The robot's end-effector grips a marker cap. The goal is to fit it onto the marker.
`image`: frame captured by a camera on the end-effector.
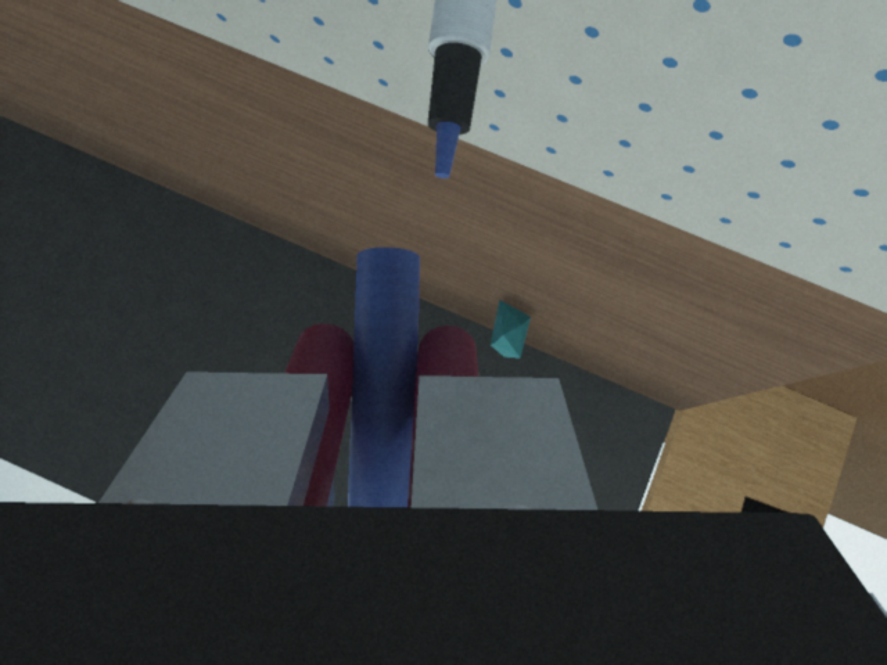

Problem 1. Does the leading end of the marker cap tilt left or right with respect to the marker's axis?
Left

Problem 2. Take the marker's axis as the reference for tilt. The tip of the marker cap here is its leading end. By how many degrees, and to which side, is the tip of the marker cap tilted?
6° to the left

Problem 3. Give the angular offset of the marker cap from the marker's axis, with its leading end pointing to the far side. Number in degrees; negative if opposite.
4

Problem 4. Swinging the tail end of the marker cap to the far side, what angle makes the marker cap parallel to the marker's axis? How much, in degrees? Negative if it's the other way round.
4

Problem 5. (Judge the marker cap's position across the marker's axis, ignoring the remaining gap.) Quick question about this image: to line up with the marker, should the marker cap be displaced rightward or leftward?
It should be displaced rightward.

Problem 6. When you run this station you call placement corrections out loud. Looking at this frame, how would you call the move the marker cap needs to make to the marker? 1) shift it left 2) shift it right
2
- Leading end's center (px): x=388, y=255
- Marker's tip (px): x=442, y=175
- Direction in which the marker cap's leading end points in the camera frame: [0.02, -0.99, 0.16]
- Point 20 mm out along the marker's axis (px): x=428, y=276
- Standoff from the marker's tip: 17.1 mm
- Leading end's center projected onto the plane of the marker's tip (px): x=400, y=169
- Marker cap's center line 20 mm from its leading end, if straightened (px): x=374, y=359
